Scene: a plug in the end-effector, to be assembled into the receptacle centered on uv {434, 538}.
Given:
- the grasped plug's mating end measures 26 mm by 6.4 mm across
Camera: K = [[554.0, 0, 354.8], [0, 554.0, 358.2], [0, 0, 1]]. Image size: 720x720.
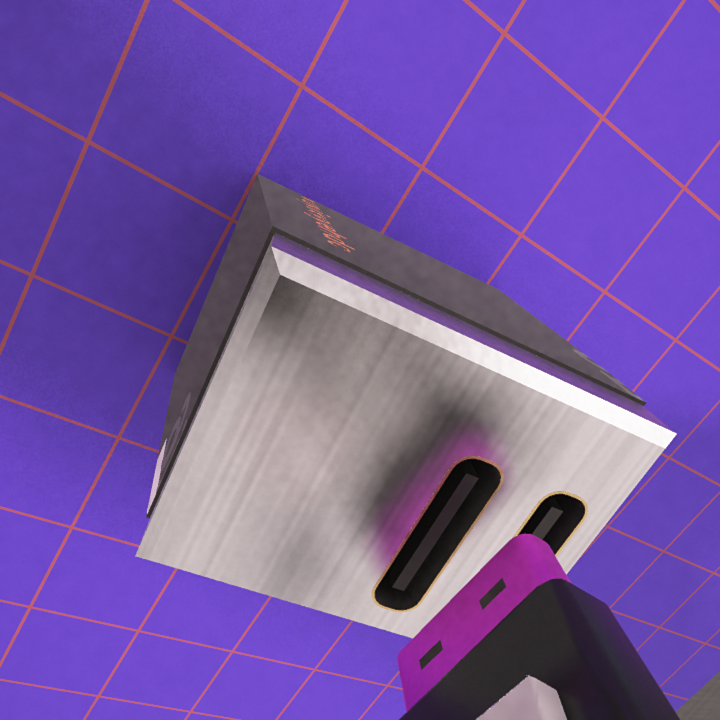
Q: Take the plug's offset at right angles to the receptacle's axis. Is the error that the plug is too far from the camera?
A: Yes

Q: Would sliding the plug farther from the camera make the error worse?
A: Yes

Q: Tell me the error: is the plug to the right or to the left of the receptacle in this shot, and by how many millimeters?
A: To the right, 2 millimeters

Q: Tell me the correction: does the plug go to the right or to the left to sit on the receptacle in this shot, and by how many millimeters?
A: To the left, 2 millimeters

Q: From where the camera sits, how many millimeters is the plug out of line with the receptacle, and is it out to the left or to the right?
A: 2 mm, to the right

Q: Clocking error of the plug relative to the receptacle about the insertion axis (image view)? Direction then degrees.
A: CW 10 deg
